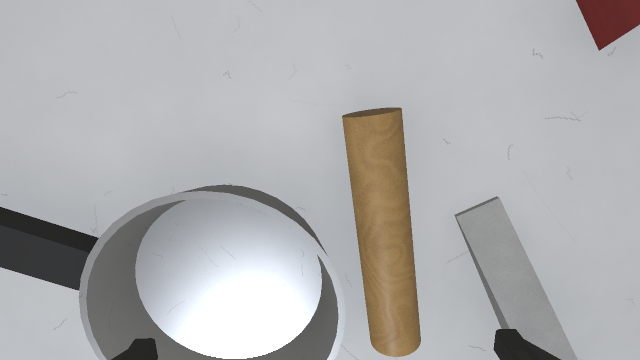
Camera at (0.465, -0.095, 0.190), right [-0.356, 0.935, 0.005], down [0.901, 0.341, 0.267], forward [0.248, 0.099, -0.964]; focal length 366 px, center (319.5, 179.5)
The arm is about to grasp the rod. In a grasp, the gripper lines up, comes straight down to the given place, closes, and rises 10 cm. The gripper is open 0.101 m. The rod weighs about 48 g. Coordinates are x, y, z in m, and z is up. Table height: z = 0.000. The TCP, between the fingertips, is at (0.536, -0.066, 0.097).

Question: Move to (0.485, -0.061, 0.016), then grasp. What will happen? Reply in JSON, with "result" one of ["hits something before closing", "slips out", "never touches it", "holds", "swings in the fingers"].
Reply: {"result": "holds"}
